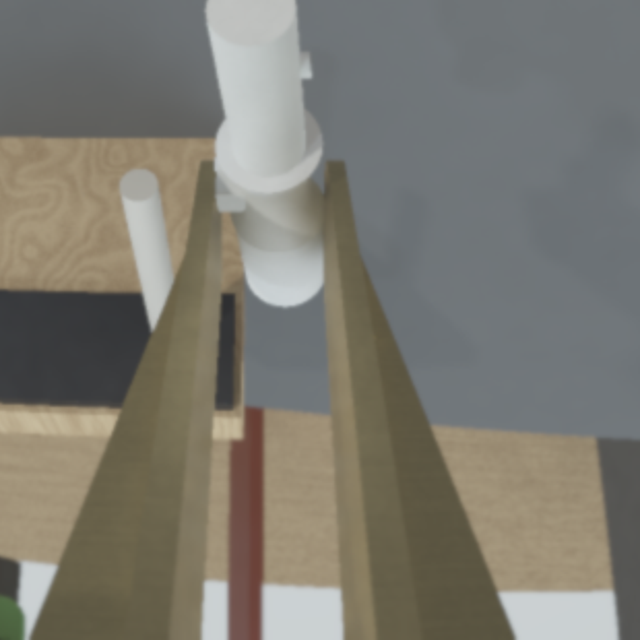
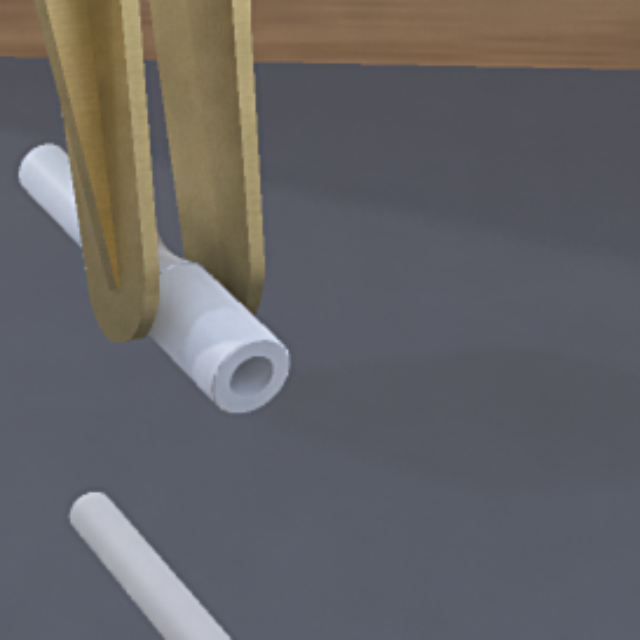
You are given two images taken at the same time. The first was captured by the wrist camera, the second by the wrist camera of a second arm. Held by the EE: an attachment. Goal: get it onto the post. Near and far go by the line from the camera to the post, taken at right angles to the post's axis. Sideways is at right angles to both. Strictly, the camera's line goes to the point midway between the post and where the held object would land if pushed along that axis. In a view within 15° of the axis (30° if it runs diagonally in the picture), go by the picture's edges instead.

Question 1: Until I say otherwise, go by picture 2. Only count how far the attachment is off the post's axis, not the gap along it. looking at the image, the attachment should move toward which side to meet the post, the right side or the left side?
the left side

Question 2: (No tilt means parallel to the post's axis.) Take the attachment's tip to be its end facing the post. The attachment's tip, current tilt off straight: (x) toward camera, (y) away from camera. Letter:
y

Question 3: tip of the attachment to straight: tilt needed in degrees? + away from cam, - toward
-7°

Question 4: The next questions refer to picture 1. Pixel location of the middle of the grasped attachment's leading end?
(285, 269)

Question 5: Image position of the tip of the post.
(138, 185)

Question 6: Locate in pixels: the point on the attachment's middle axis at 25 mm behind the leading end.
(277, 203)

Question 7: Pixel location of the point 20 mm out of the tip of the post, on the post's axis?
(125, 116)

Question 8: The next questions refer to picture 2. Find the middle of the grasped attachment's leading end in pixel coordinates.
(251, 377)

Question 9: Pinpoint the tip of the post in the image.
(90, 511)

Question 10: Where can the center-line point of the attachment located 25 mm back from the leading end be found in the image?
(170, 296)

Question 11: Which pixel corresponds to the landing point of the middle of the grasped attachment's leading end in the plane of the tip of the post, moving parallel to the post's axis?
(261, 385)

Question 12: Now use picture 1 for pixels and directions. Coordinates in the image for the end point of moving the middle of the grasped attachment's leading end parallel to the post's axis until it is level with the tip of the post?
(285, 277)

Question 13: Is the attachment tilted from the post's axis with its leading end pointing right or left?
right
